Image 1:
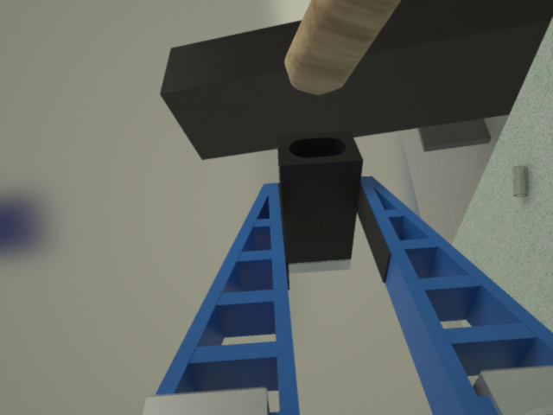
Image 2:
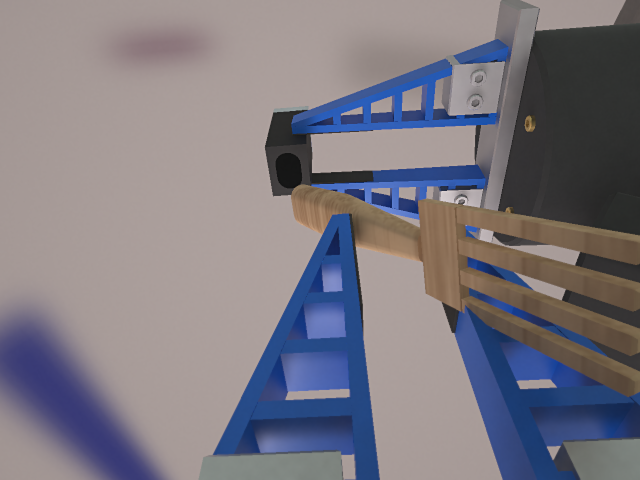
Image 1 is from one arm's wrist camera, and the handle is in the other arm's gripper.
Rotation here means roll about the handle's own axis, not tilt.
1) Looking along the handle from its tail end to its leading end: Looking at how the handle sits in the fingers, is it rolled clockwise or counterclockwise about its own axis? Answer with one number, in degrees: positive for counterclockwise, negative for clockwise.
+5
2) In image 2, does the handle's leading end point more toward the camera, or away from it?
Away
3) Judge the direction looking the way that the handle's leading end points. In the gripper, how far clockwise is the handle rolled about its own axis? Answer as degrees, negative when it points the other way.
-5
